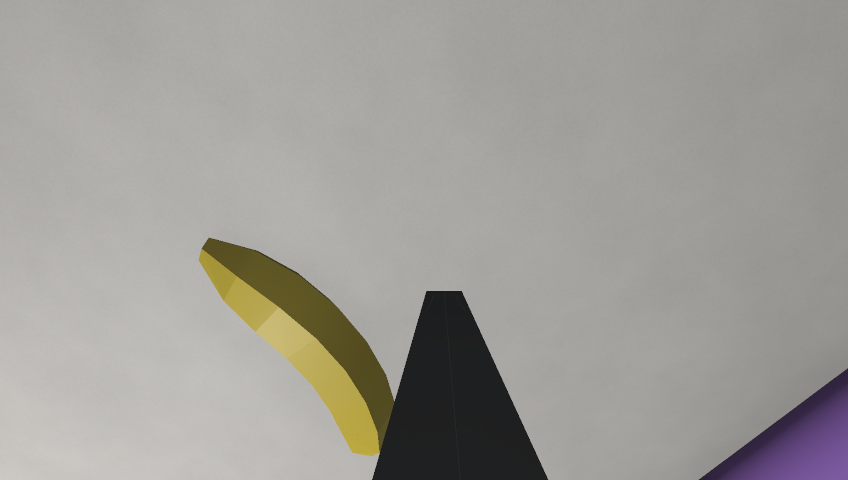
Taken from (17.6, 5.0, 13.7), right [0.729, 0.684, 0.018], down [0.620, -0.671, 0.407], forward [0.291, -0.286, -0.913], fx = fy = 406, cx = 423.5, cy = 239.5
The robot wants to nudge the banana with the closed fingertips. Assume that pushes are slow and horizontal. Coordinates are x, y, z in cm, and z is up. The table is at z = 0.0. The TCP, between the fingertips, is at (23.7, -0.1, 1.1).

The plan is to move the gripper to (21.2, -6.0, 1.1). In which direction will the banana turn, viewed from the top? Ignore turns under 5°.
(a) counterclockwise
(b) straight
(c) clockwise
a

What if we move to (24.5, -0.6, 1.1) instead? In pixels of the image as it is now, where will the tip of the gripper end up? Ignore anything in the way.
(450, 316)

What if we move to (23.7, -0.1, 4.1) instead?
(449, 350)
